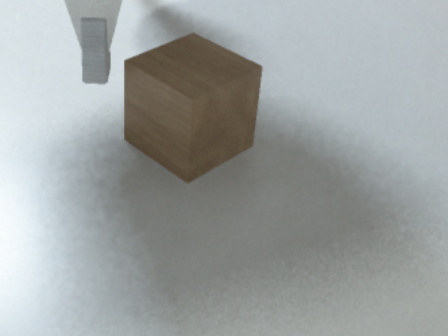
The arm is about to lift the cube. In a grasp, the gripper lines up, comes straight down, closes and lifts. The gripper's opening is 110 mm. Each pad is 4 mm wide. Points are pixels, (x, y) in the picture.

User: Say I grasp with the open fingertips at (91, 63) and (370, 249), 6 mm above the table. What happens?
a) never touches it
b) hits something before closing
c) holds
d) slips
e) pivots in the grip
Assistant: c
